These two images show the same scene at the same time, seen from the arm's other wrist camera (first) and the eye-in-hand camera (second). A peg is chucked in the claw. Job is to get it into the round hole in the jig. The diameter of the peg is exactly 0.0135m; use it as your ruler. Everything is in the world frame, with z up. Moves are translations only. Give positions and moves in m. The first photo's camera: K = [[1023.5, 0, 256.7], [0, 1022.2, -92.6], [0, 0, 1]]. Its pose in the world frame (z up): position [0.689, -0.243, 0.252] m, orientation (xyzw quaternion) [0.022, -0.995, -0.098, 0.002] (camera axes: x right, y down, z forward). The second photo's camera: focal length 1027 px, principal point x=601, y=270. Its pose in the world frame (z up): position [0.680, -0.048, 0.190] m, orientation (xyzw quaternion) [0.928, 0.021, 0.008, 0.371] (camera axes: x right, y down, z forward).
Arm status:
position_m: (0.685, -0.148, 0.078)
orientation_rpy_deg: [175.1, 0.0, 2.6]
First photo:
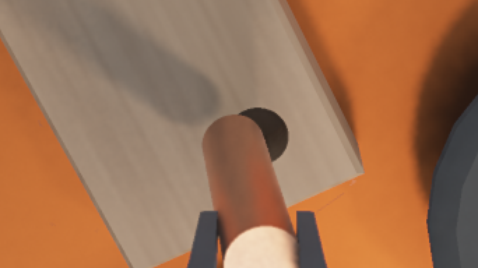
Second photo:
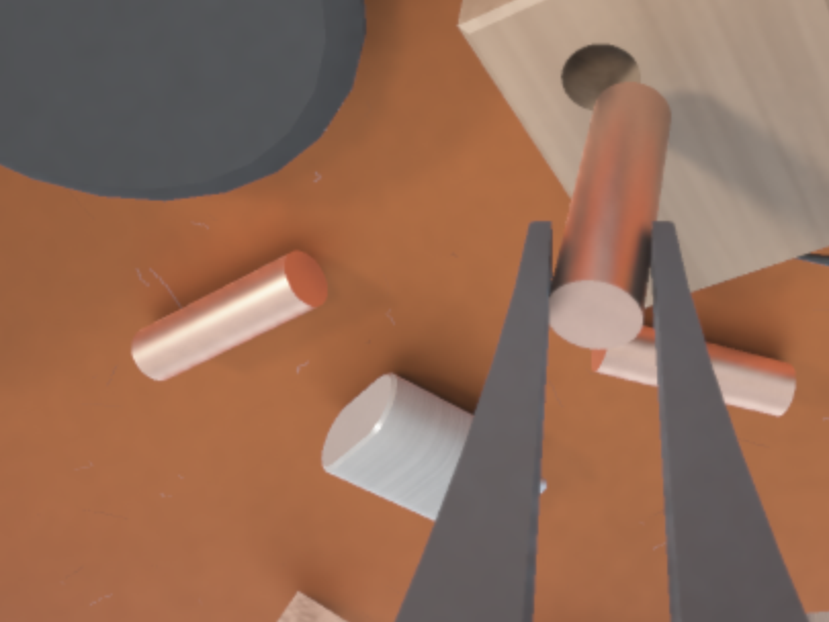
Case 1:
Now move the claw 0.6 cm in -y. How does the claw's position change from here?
(0.000, -0.006, 0.000)
